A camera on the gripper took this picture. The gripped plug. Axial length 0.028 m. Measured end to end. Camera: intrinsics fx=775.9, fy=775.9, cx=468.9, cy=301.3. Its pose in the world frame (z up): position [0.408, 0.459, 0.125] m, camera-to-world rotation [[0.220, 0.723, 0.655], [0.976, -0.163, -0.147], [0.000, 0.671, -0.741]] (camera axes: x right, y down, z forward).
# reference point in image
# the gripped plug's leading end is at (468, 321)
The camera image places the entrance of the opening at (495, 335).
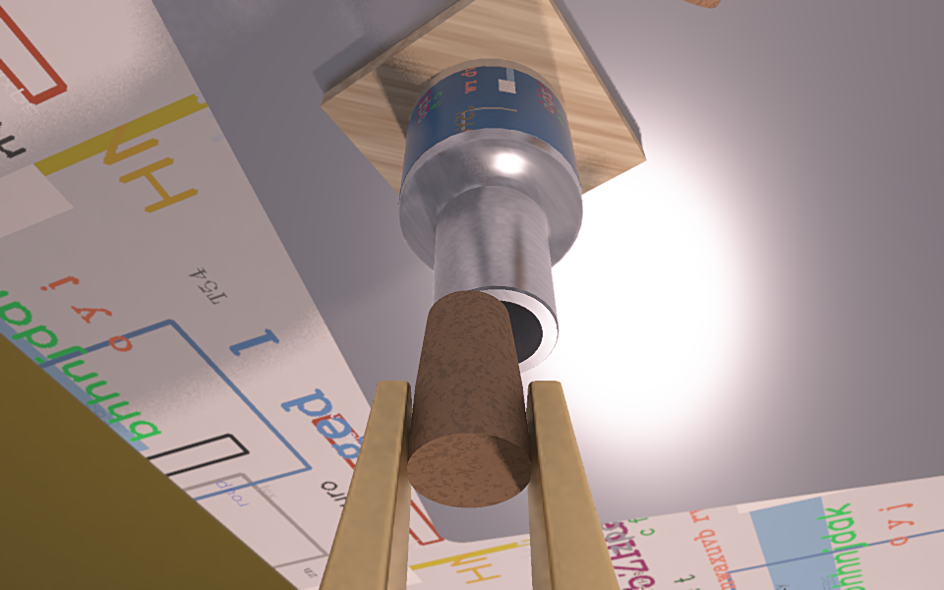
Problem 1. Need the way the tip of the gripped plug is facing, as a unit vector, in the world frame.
[0.00, -0.01, -1.00]

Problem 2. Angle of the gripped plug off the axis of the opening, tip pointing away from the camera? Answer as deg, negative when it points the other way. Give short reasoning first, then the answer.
If it were straight, the gripped plug would be seen about 44° from end-on
It's seen about 44° from end-on
Its back end leans 44 - 44 = 0°
Answer: 0

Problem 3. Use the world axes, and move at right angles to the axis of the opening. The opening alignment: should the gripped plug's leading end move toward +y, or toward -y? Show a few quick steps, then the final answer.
Move to the right ≈ 4.3 mm, along [0.20, 0.98, 0.00]
Move further from the camera ≈ 9.7 mm, along [0.98, -0.20, 0.00]
y: 4.3 × 0.98 + 9.7 × -0.2 = 2.3 mm
Answer: +y

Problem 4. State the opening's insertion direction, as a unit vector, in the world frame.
[0.00, 0.00, -1.00]

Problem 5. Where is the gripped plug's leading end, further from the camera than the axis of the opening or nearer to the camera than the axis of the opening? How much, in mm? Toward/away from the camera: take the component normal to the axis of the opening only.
9.7 mm nearer

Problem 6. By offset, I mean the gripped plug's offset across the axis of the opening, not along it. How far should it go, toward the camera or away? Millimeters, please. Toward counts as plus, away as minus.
-9.7 mm

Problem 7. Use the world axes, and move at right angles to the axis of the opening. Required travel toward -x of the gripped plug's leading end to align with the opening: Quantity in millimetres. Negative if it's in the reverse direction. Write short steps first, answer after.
Move to the right ≈ 4.3 mm, along [0.20, 0.98, 0.00]
Move further from the camera ≈ 9.7 mm, along [0.98, -0.20, 0.00]
x: 4.3 × 0.2 + 9.7 × 0.98 = 10.4 mm
Answer: -10.4

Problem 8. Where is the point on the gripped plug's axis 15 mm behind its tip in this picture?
(469, 394)

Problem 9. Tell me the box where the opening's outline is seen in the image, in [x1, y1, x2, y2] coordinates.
[447, 300, 542, 368]

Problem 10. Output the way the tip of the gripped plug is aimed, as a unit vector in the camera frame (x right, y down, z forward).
[-0.01, -0.67, 0.74]

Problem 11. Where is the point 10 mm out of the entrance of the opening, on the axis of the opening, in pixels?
(496, 379)

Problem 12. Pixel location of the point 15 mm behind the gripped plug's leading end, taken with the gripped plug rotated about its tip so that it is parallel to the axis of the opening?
(468, 394)

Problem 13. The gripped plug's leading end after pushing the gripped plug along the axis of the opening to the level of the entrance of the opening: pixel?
(468, 293)

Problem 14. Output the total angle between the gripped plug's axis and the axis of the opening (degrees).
0
